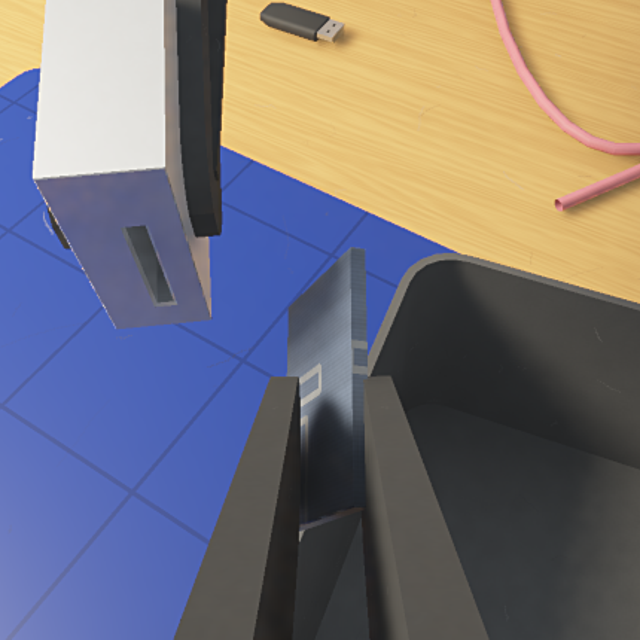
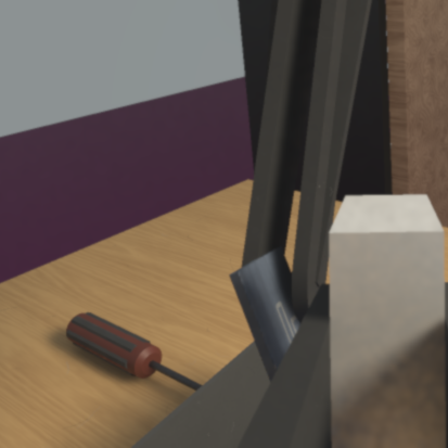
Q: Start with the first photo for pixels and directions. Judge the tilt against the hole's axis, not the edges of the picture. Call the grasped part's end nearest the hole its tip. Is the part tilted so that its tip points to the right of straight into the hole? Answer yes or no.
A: yes
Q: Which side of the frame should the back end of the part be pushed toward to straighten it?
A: Right
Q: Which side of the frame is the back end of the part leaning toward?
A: Left
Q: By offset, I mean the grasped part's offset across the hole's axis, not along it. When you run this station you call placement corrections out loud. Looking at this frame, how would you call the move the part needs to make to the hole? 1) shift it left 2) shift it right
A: 1
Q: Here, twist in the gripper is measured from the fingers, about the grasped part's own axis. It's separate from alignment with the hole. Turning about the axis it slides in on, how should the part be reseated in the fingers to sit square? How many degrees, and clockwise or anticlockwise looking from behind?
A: 21.8 degrees anticlockwise
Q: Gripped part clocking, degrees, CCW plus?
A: -21.8°
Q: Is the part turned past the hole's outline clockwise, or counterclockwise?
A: clockwise
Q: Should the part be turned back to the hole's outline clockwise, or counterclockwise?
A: counterclockwise
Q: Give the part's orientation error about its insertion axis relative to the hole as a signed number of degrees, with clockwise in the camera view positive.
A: 21.8°
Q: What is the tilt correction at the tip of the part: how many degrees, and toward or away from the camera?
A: 3.7° away from the camera
